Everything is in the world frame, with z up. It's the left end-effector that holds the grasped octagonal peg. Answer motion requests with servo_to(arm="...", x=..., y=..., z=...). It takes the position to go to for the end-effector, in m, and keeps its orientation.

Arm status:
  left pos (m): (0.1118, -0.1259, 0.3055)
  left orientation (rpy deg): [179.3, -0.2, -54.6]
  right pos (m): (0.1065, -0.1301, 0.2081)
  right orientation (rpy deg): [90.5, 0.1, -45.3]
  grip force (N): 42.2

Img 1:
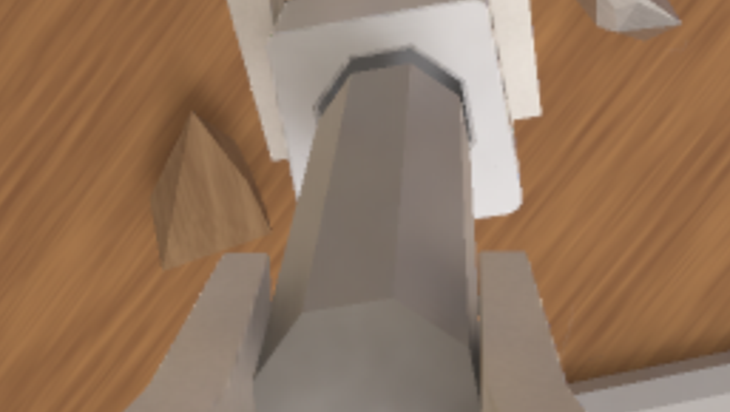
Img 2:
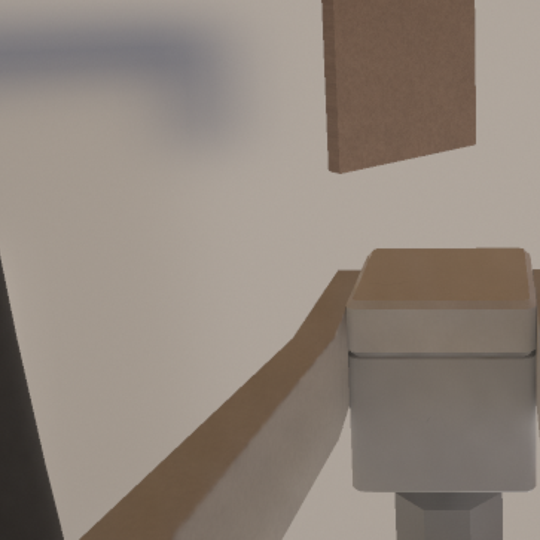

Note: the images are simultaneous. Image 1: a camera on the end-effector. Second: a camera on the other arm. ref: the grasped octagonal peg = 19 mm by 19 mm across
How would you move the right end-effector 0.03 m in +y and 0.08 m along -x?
servo_to(arm="right", x=0.0265, y=-0.1001, z=0.2081)
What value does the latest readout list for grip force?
42.2 N
